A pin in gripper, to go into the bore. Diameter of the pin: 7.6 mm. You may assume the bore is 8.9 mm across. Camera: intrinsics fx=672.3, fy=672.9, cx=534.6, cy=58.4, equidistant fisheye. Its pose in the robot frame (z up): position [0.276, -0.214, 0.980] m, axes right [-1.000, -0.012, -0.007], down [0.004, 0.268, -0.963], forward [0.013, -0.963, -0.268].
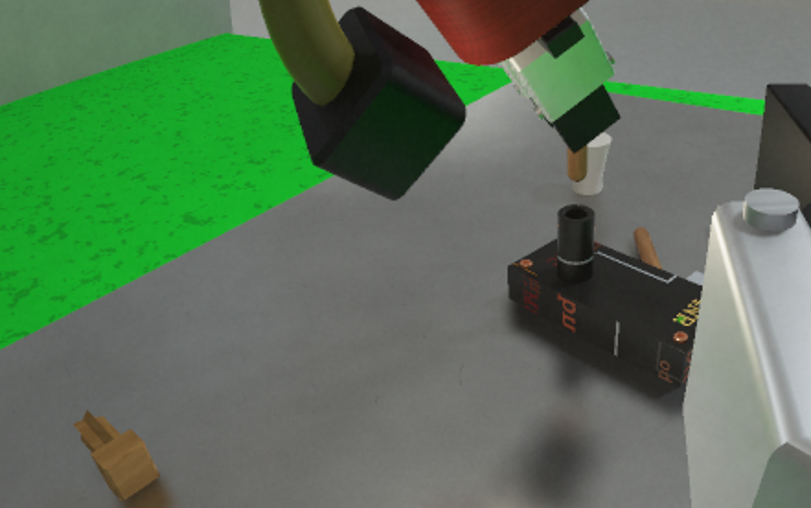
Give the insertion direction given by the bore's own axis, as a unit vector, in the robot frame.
[0.00, 0.00, -1.00]

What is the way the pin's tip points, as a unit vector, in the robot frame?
[0.00, 0.00, -1.00]

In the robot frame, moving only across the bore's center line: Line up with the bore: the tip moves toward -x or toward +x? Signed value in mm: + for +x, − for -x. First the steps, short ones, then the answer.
Move to the right ≈ 0.0 mm, along [-1.00, 0.05, 0.00]
Move further from the camera ≈ 0.0 mm, along [-0.05, -1.00, 0.00]
x: 0.0 × -1.0 + 0.0 × -0.05 = 0.0 mm
So: 0.0

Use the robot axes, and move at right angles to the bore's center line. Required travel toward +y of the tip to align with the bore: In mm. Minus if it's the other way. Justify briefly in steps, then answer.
Move to the right ≈ 0.0 mm, along [-1.00, 0.05, 0.00]
Move further from the camera ≈ 0.0 mm, along [-0.05, -1.00, 0.00]
y: 0.0 × 0.05 + 0.0 × -1.0 = 0.0 mm
So: 0.0

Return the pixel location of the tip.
[577, 180]

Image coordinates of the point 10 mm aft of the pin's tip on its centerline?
[577, 156]

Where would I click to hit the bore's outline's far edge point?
[576, 207]

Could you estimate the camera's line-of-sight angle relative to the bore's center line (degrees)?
61°

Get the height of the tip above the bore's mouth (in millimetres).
14.1 mm

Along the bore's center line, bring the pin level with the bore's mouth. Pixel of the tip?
[576, 212]
